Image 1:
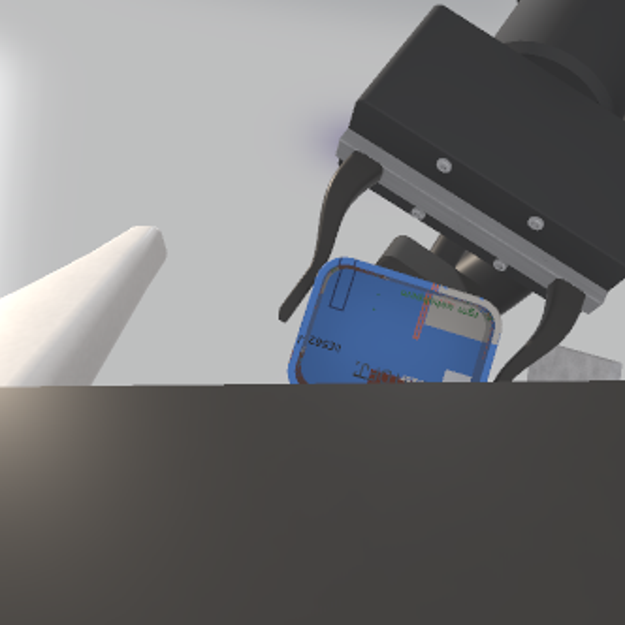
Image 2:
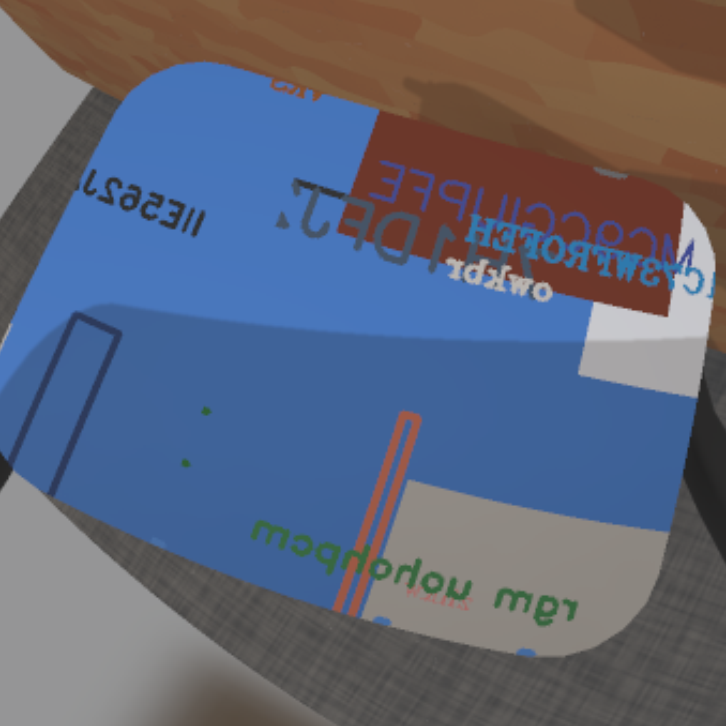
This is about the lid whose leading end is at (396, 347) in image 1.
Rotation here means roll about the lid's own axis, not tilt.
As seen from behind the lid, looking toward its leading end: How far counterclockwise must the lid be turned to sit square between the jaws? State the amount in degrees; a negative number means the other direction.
15.0

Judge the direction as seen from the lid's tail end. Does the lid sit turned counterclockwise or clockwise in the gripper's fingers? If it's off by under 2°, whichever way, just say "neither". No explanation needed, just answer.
Clockwise

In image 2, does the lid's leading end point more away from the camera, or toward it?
Away

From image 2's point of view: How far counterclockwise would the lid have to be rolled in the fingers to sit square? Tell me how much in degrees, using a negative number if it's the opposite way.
15.0
